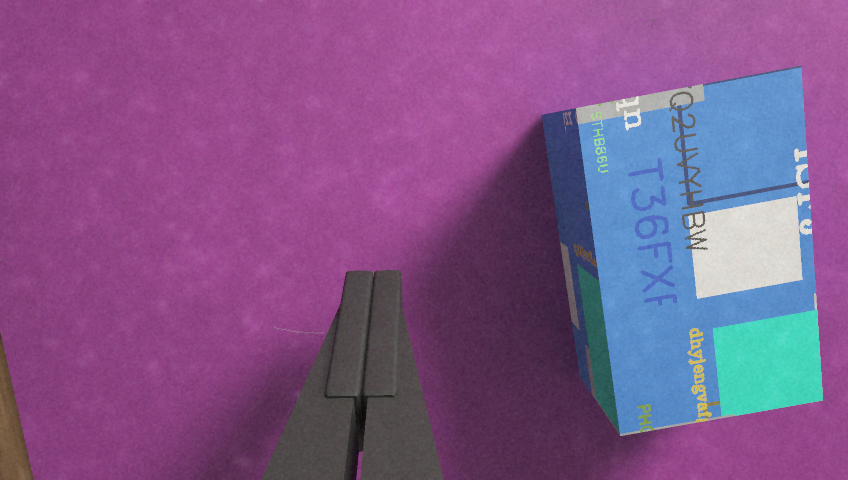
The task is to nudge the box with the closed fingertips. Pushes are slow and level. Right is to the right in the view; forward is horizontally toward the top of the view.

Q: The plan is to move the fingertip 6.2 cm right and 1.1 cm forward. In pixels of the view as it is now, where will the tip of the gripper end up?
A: [660, 247]

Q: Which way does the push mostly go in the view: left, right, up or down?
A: right

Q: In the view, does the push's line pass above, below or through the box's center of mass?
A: Through it

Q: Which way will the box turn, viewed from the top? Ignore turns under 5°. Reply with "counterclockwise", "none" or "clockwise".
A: none
